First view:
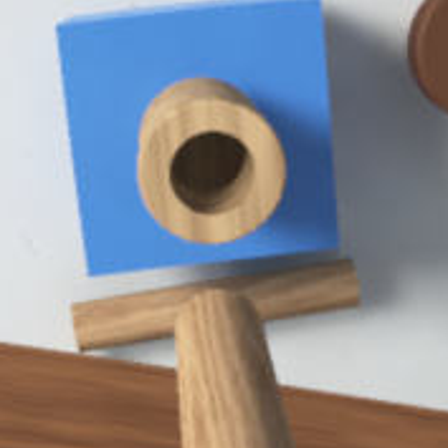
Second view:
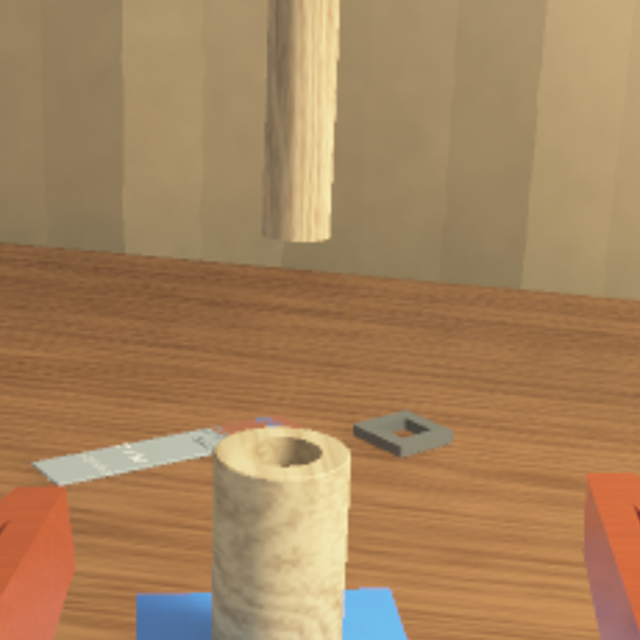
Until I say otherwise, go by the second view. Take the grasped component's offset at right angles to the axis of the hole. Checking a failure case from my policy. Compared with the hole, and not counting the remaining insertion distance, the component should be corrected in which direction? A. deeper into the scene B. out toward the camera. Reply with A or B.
B

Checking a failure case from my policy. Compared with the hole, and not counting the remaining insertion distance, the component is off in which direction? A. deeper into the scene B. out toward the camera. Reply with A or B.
A

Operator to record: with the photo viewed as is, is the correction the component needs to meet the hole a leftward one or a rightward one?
Leftward

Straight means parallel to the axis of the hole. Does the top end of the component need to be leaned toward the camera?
Yes

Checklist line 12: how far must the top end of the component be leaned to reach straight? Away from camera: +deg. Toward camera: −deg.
-3°

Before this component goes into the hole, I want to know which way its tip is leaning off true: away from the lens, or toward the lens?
Toward the lens
